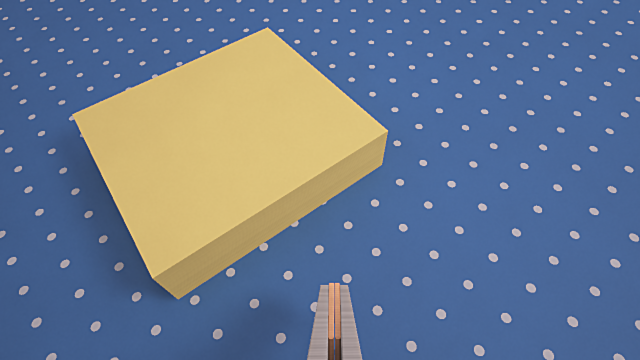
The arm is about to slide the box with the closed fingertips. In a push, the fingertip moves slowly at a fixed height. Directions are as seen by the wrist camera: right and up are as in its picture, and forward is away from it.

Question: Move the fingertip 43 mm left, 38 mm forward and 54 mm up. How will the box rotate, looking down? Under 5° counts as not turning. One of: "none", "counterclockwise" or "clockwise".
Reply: none
